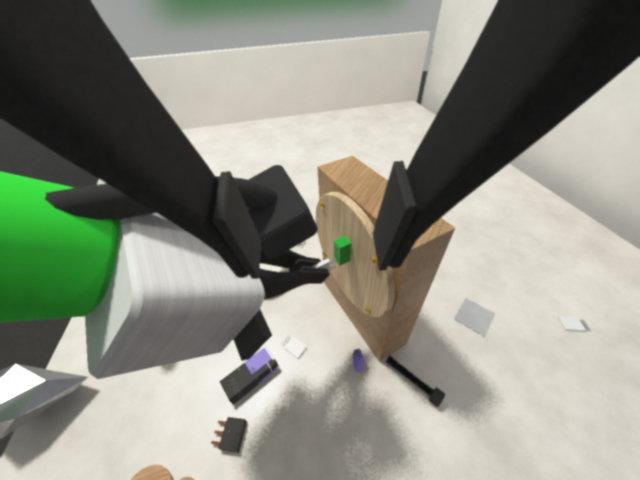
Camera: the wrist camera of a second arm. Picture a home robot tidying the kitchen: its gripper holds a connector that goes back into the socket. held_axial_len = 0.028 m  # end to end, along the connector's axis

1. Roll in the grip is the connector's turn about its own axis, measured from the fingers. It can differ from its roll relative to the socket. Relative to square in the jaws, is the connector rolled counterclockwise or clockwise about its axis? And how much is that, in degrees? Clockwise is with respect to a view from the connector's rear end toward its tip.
Hard to tell from this view: somewhere between 5° counterclockwise and 37° counterclockwise. A closer look or another angle would help.
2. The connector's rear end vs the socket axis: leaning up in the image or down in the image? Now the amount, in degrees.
down, 2°
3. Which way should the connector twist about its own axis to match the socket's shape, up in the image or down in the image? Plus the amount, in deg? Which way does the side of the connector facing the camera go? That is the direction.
Unclear from this view: somewhere between 18° up and 13° down. I'd look again from closer, or from another side.
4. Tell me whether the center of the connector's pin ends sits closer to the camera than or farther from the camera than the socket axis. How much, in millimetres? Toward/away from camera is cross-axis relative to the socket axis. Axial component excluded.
Can't tell exactly from this view: somewhere between 2 mm closer and 9 mm farther. I'd look again from closer, or from another side.
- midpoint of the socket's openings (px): (336, 253)
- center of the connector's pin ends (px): (335, 262)
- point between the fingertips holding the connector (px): (321, 271)
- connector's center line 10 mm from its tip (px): (326, 267)
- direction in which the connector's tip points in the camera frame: [0.85, -0.40, 0.34]
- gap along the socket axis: 2 mm
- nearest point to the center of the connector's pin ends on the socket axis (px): (335, 254)
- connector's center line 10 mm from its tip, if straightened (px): (326, 266)
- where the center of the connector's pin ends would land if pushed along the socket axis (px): (337, 261)
